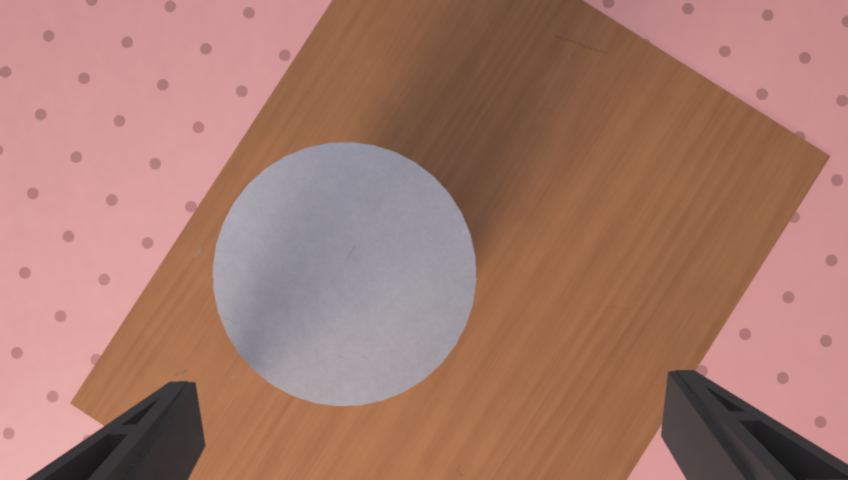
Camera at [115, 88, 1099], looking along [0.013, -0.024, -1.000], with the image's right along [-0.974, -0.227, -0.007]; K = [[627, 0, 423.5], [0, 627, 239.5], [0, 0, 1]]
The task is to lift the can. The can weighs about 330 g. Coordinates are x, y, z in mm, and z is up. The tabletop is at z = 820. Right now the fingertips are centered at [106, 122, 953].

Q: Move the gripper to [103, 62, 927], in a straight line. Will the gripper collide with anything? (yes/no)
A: yes

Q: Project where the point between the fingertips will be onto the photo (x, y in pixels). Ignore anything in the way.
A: [490, 174]

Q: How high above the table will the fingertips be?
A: 107 mm

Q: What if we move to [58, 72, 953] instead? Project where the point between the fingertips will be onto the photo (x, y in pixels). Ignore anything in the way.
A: [683, 246]
